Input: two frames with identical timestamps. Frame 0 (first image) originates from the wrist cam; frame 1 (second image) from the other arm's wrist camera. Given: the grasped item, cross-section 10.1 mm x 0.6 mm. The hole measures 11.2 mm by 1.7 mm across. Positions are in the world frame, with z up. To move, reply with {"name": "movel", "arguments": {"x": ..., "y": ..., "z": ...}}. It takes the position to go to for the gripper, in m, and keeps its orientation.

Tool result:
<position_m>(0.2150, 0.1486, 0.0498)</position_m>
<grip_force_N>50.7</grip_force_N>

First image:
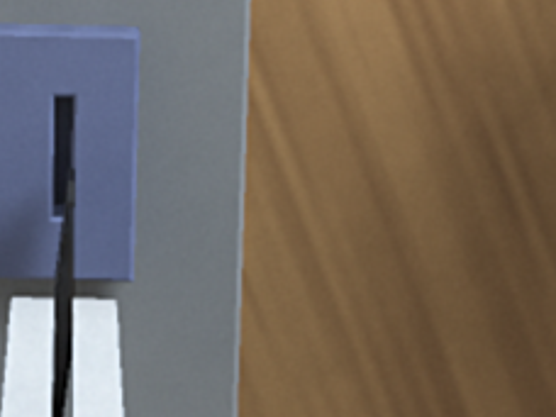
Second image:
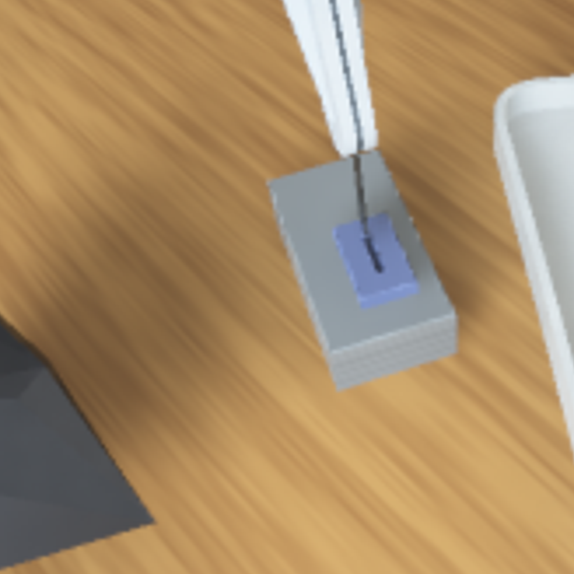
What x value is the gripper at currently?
0.2150 m
